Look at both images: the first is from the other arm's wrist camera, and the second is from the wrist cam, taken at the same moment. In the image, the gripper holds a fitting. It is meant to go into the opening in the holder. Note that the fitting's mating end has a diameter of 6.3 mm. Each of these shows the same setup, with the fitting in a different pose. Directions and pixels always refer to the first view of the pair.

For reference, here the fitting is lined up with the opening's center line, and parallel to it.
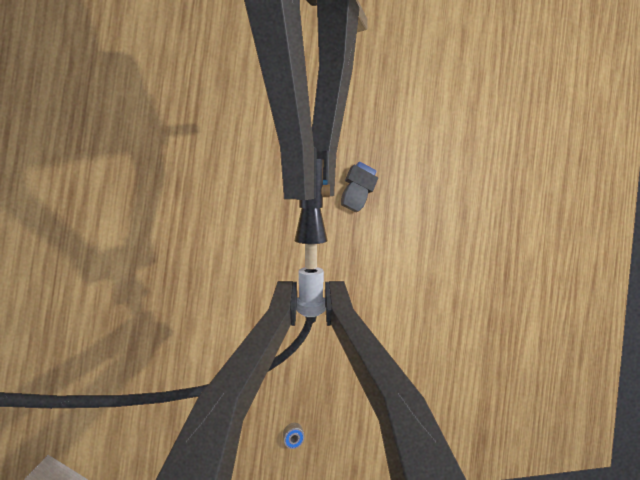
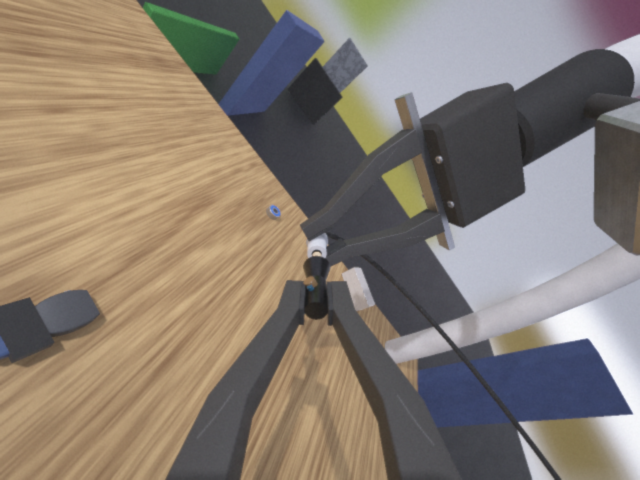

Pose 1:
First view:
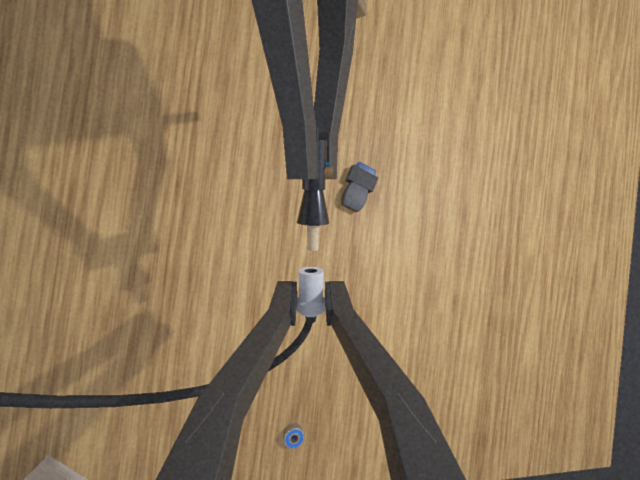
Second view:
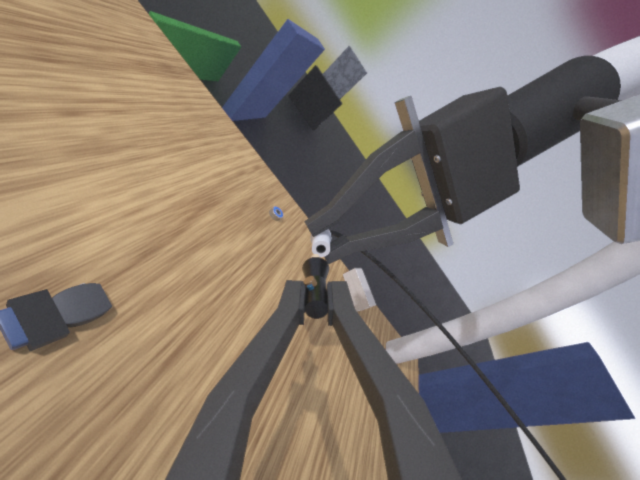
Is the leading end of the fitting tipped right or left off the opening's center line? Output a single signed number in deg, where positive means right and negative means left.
-1
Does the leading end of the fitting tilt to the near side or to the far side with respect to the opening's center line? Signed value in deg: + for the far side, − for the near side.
2
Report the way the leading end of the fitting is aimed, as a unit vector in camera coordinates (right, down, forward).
[-0.02, 0.96, 0.29]
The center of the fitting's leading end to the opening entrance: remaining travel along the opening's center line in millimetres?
10.8 mm
